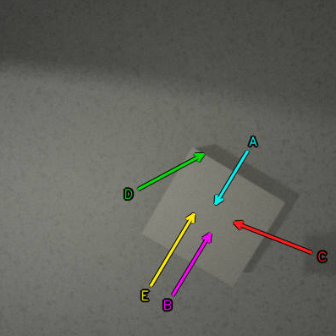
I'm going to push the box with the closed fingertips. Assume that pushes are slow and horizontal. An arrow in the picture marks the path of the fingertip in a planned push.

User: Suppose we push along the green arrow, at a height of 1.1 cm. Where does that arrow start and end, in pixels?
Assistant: From (138, 188) to (202, 154)

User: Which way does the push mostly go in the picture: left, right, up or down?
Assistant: right

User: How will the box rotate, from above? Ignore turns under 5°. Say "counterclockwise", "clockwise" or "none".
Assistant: clockwise
